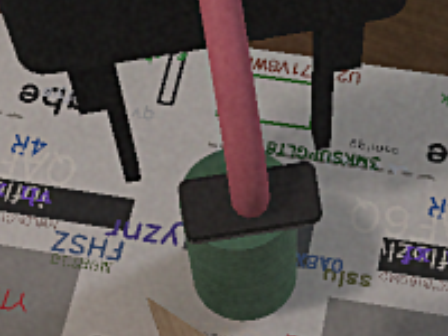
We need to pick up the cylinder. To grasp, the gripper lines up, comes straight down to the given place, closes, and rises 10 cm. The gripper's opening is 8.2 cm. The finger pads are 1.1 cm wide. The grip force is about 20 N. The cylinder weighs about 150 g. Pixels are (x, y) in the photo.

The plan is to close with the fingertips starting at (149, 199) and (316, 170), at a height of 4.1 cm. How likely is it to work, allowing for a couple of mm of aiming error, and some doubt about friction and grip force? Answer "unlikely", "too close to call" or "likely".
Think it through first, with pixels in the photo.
Way in: clear.
The fingers overlap it by 3.6 cm from their tips.
They meet a corner or a slope.
That's too steep for friction to hold.
Answer: unlikely
